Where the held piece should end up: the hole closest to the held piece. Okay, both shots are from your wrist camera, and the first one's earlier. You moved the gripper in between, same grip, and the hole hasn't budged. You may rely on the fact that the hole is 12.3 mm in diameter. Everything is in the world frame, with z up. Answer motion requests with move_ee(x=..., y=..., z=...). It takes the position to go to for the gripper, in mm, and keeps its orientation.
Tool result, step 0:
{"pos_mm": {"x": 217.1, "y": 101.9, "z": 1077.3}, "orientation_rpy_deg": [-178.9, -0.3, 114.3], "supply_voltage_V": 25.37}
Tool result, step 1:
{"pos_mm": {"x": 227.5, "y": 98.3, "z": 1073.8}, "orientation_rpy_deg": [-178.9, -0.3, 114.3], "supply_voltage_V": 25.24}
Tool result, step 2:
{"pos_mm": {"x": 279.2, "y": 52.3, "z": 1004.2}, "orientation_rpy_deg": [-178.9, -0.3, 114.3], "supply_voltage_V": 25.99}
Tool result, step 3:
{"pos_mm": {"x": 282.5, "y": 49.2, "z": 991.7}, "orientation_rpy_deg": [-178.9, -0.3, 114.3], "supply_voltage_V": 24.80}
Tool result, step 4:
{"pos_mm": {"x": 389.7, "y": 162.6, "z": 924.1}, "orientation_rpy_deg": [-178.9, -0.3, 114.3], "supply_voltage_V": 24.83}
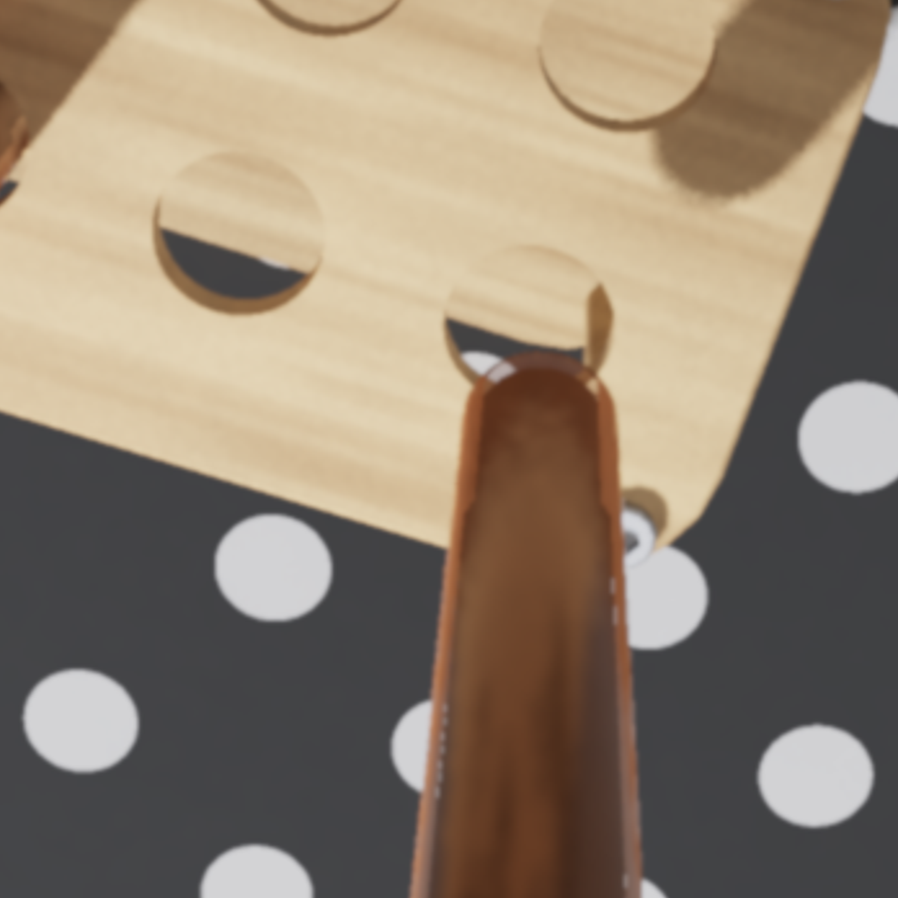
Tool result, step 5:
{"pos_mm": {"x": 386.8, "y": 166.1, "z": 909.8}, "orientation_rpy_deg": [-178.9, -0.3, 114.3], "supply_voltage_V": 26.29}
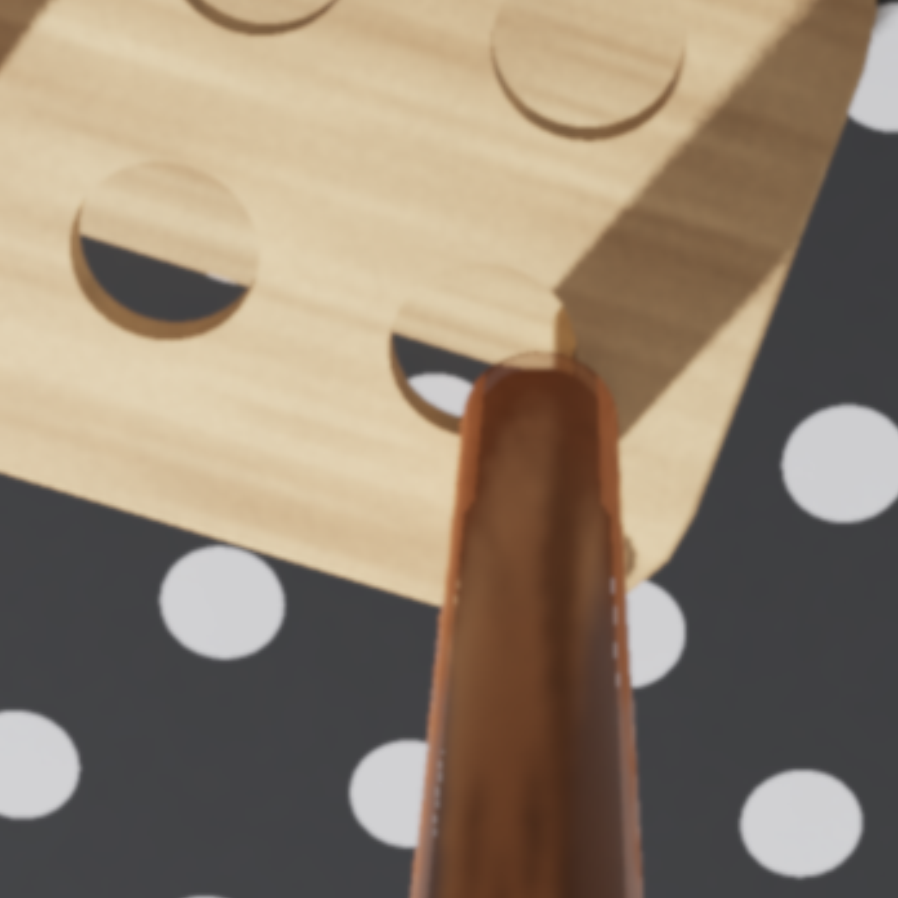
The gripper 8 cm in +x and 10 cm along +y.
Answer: move_ee(x=466.8, y=266.1, z=909.8)
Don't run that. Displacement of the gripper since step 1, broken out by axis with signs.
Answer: {"x": 159.3, "y": 67.8, "z": -164.0}
